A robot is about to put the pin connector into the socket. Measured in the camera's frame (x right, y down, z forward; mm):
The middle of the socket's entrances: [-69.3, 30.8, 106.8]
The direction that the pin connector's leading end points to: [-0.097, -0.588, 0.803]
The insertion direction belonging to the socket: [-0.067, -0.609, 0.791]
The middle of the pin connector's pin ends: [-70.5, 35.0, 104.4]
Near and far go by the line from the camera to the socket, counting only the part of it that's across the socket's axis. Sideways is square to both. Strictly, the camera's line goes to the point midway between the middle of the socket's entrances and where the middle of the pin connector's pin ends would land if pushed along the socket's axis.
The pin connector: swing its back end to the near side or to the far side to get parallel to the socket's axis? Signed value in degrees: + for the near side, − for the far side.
-2
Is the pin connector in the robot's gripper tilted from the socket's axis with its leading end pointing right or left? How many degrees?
1° left
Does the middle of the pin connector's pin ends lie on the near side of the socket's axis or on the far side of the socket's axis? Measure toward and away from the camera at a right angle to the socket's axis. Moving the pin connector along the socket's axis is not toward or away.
Far side
